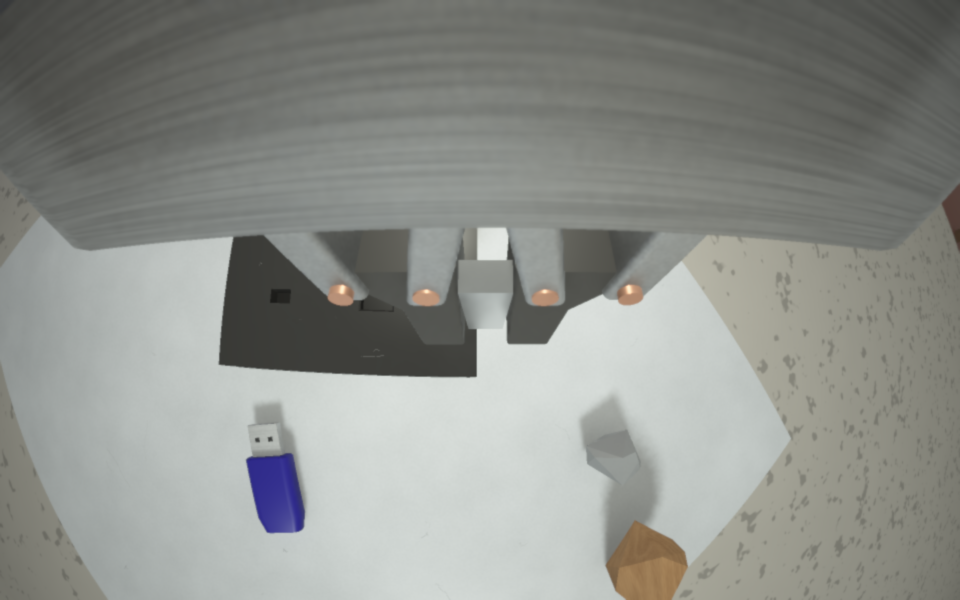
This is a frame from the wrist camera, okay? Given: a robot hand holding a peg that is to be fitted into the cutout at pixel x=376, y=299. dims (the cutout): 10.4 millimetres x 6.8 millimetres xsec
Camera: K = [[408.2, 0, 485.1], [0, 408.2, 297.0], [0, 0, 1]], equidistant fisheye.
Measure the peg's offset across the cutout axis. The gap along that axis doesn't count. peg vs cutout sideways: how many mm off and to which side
33.0 mm, right

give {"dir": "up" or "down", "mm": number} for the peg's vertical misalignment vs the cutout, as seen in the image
{"dir": "down", "mm": 7.4}

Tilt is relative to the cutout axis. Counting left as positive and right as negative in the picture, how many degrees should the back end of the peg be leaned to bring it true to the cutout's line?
-8°
